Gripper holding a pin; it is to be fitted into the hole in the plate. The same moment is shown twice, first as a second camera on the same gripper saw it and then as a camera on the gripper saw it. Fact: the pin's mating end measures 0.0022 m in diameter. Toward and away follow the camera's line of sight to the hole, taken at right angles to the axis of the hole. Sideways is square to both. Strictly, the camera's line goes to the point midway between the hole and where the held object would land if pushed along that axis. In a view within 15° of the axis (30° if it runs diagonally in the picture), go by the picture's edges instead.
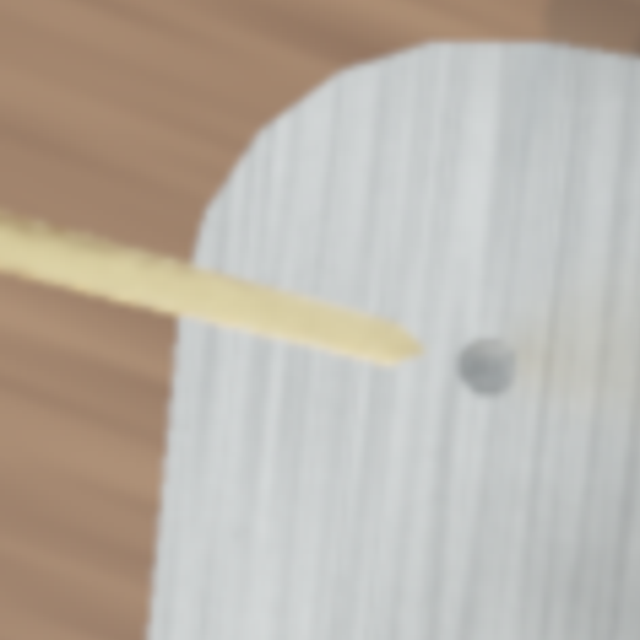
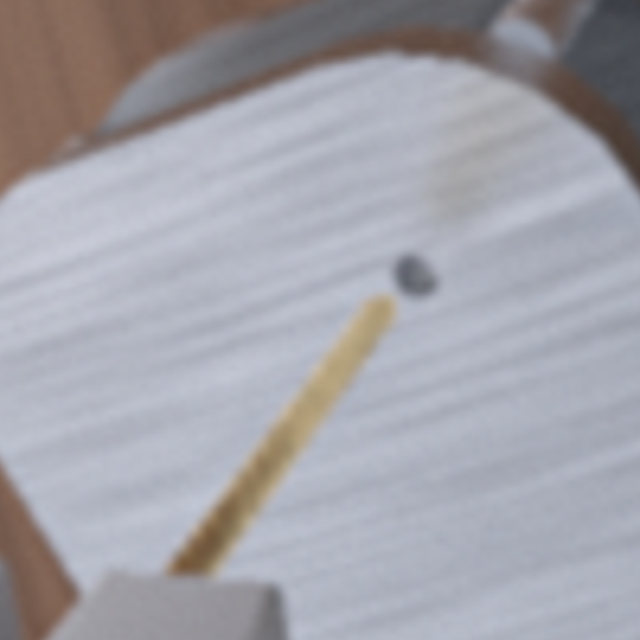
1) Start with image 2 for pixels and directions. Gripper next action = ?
Tilt the pin's back end 6 degrees away from the camera, pivoting on its tip. Shift the pin 1 mm right and 1 mm away from the camera. Then guide it straight in.
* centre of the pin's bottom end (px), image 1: [423, 351]
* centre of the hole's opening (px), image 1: [487, 366]
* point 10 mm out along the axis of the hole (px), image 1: [404, 360]
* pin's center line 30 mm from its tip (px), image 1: [29, 248]
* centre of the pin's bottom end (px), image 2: [392, 295]
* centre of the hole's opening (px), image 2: [415, 276]
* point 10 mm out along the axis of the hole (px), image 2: [374, 340]
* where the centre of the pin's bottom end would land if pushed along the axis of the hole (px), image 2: [413, 261]
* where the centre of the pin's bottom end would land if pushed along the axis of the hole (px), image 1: [468, 355]
